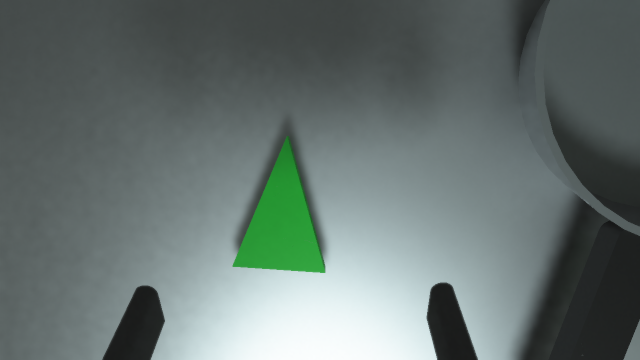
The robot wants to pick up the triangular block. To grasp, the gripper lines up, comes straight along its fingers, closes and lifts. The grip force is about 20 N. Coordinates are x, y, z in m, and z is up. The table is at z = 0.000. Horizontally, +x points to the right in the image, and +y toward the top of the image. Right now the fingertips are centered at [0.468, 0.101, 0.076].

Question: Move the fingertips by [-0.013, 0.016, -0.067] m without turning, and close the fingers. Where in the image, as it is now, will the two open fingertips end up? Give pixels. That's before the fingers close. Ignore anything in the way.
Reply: [182, 220] and [369, 218]

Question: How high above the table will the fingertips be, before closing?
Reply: 0.009 m

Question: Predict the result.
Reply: It's held firmly, and lifts cleanly.
